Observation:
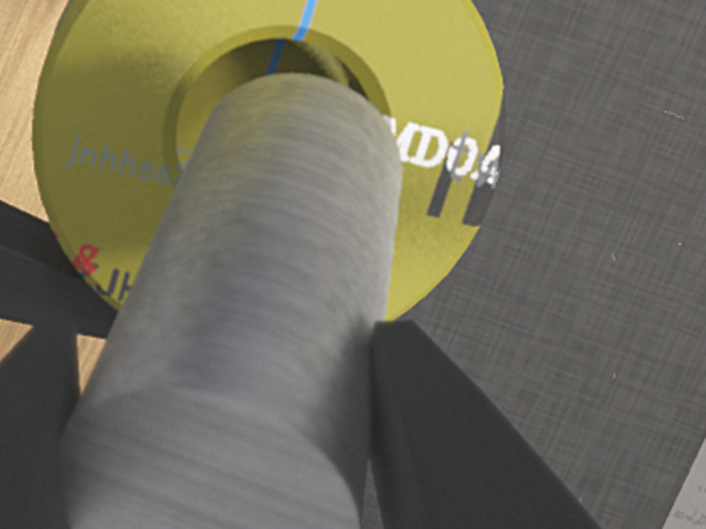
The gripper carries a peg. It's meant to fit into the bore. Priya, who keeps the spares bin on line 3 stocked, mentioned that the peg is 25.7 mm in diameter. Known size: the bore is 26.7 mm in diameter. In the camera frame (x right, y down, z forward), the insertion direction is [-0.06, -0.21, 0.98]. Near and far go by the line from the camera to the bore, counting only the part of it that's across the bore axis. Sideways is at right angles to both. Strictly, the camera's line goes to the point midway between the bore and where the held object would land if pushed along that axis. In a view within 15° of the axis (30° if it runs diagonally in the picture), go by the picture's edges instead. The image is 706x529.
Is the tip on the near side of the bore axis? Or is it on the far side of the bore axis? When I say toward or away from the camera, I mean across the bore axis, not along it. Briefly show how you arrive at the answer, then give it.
Tip at (298, 164), bore at (277, 140)
Gap along the axis ≈ 6.4 mm
Pushed straight in, it lands at (290, 150)
Its miss has a component of 15.7 px to the far side
Scale that way ≈ 7.24 px/mm
Offset = 15.7 / 7.24 = 2.2 mm
Answer: Far side

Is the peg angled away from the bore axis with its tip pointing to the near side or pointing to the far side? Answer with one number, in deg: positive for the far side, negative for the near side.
-4
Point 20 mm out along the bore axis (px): (304, 185)
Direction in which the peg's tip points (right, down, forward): [0.25, -0.45, 0.86]
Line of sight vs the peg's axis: 32 degrees
